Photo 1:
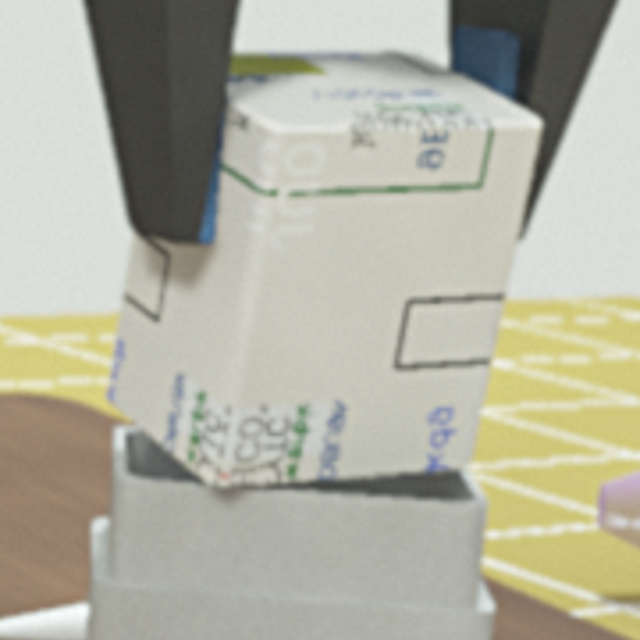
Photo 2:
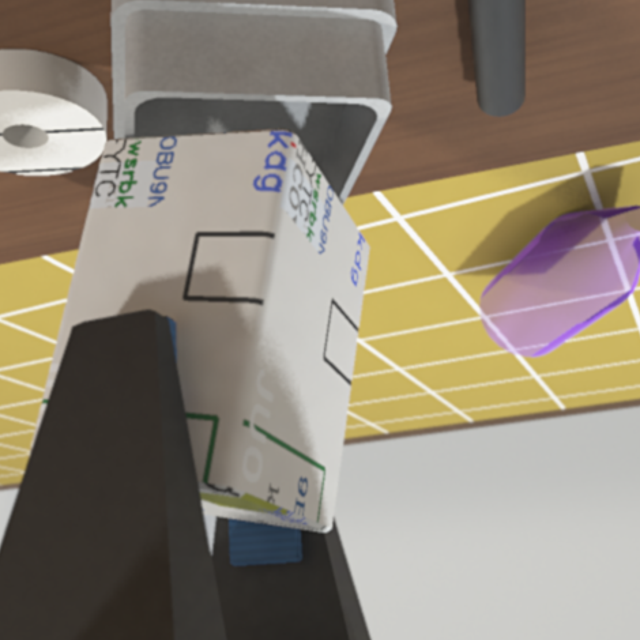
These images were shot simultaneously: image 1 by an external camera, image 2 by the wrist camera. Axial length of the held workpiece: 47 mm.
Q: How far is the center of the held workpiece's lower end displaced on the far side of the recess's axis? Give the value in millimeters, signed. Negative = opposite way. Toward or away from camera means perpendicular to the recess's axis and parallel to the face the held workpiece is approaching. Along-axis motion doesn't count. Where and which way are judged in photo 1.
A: 0
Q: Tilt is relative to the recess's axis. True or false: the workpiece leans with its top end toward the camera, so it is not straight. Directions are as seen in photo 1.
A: True
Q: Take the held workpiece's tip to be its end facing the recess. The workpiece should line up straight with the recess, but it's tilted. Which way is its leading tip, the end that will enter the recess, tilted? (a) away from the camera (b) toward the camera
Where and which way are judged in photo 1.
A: a
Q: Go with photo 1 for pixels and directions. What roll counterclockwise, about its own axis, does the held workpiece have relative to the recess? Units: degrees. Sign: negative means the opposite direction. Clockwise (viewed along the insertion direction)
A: 30
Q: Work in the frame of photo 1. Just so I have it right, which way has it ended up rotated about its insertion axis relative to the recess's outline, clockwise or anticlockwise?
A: Anticlockwise
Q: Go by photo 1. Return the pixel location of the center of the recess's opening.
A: [294, 464]
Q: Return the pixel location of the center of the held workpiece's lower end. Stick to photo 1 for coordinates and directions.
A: [286, 434]
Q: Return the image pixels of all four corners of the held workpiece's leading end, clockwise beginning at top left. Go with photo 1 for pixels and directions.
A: [107, 400], [351, 384], [468, 469], [214, 490]
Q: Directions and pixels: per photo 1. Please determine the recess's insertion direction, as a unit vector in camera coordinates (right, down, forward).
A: [-0.06, 0.98, 0.20]
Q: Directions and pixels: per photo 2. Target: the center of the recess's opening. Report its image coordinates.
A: [241, 178]
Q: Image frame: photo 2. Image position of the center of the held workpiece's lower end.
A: [247, 196]
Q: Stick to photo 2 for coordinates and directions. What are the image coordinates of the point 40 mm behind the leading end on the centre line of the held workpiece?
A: [200, 451]
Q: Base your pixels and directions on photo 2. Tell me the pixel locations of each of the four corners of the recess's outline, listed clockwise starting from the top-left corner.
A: [134, 96], [384, 104], [319, 238], [132, 236]
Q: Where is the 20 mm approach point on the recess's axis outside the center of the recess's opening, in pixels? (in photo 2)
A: [246, 297]
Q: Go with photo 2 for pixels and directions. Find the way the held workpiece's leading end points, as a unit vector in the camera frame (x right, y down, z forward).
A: [0.17, -0.94, 0.30]
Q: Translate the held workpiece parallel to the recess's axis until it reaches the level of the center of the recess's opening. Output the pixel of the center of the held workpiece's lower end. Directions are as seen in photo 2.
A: [246, 175]
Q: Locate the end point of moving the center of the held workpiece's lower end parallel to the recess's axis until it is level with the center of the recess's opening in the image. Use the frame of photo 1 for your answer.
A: [284, 462]
